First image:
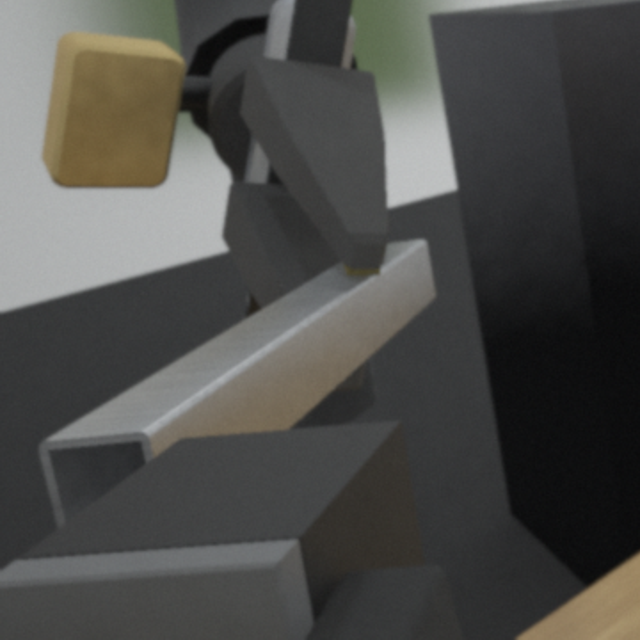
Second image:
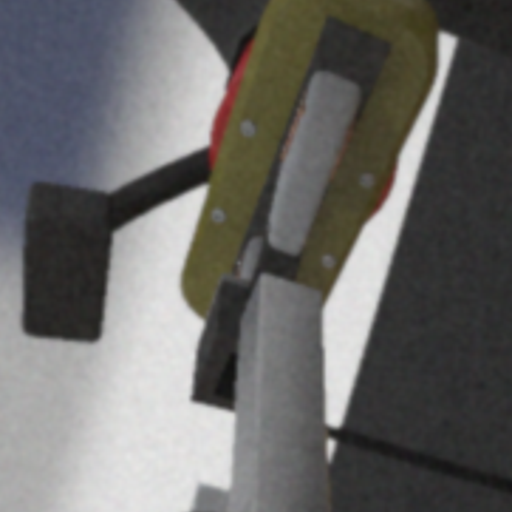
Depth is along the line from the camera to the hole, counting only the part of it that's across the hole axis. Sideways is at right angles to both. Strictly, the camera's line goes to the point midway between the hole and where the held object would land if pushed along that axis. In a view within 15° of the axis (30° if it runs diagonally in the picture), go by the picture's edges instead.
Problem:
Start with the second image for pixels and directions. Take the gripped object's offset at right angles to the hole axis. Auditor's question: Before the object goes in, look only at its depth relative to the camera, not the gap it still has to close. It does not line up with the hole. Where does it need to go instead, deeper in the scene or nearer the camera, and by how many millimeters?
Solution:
Deeper in the scene, 31.1 mm

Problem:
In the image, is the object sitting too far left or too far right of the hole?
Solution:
Right

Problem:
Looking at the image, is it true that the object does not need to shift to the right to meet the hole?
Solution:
Yes

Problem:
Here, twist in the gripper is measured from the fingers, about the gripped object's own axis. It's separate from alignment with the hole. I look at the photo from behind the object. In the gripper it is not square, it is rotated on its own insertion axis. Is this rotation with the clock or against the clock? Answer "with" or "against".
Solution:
with

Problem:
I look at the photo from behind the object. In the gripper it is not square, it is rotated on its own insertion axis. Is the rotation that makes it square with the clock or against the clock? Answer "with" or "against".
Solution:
against
